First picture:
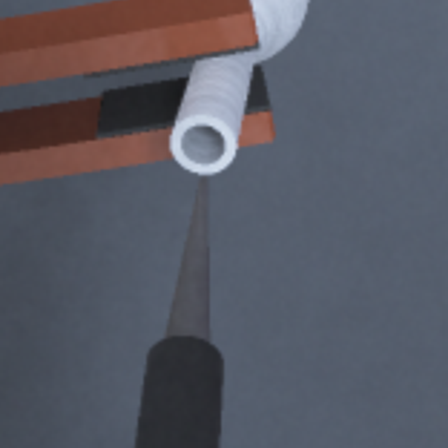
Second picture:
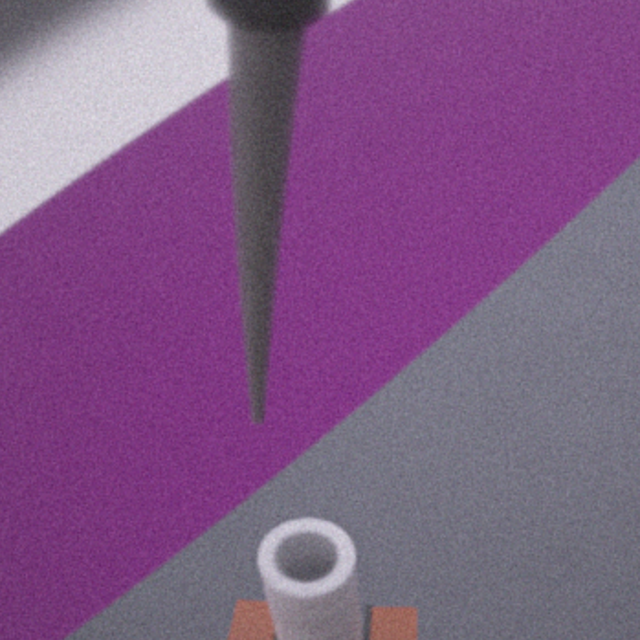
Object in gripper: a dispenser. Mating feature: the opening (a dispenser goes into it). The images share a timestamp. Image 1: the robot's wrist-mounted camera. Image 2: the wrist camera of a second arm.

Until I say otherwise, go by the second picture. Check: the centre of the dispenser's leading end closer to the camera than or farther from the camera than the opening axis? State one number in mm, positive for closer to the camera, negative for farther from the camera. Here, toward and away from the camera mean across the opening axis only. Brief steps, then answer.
The second picture: leading end at [258, 420], opening at [306, 556]
The first picture: leading end at [203, 179], opening at [203, 144]
Let g be the gap along the axis, d the offset away from the second picture's camera, and s the offset to the right in the second picture
s ≈ -2.3 mm
In the second picture it looks 11.9 mm out along the axis: 0.57 g + 0.82 d + 0.02 s = 11.9
In the first picture it looks 4.2 mm out along the axis: 0.46 g - 0.55 d + 0.7 s = 4.2
Solving: g = 16.4 mm, d = 3.2 mm
Answer: -3.2
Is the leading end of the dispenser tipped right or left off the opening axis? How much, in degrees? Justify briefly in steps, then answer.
Leading end at [258, 420]
30 mm back along its center line: [264, 71]
If it were straight, that would be at [214, 75]
The difference has a component of 50.0 px right
At about 15.54 px/mm, that's 50.0 / 15.54 = 3.2 mm
Its rear end leans asin(3.2 / 30) = 6° that way, so its leading end points left
Answer: Left, 6 degrees
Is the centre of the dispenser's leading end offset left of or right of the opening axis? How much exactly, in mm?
Left, 2.3 mm
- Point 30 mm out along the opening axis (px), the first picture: [173, 258]
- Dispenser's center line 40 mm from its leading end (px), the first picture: [181, 401]
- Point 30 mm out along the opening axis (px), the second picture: [272, 309]
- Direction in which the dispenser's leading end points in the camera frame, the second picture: [-0.12, 0.90, 0.41]
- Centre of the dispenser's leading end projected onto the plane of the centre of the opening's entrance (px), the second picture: [278, 533]
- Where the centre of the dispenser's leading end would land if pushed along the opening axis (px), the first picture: [217, 123]
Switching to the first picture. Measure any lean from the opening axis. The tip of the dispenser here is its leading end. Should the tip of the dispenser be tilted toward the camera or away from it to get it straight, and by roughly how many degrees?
Away from the camera, 4°
